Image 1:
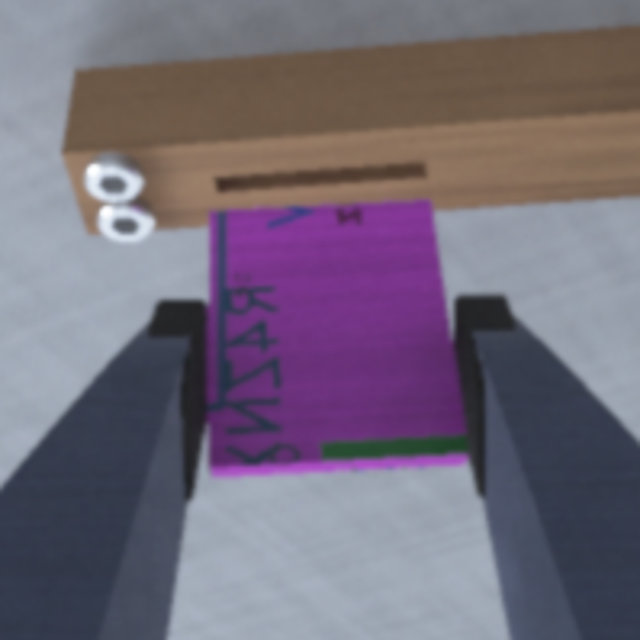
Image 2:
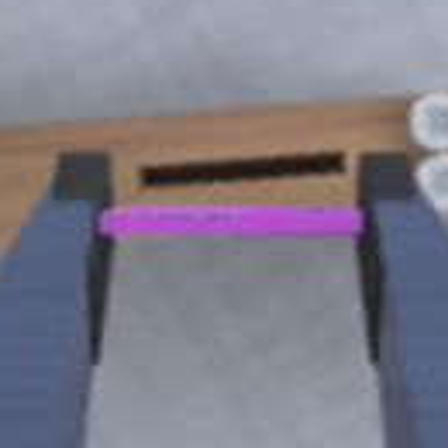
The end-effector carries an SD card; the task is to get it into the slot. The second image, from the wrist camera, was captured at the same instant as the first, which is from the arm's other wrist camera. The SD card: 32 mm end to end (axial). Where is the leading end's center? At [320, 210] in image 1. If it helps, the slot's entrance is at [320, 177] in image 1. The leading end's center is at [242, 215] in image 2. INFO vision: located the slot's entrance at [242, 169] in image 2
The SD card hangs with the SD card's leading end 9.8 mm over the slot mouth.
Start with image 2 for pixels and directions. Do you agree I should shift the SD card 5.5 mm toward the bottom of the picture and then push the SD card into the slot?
Not yet. That move goes the wrong way. Swing the SD card's back end 2 degrees right, pivoting on its leading end. Roll it 4 degrees counterclockwise, as seen from its back end. Move the SD card 5.5 mm toward the top of the picture. Then guide it straight in.
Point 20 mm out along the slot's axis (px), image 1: [322, 317]
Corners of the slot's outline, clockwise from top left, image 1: [213, 177], [426, 161], [427, 177], [217, 192]
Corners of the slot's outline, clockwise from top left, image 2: [138, 166], [344, 150], [345, 173], [139, 189]
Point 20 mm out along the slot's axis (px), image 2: [242, 162]
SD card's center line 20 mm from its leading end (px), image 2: [235, 220]
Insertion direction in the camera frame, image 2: [0.00, 0.01, 1.00]
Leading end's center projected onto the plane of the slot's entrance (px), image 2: [242, 216]
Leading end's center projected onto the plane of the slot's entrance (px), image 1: [319, 144]

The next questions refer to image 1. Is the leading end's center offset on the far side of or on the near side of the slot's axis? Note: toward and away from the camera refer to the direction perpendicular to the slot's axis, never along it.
Near side
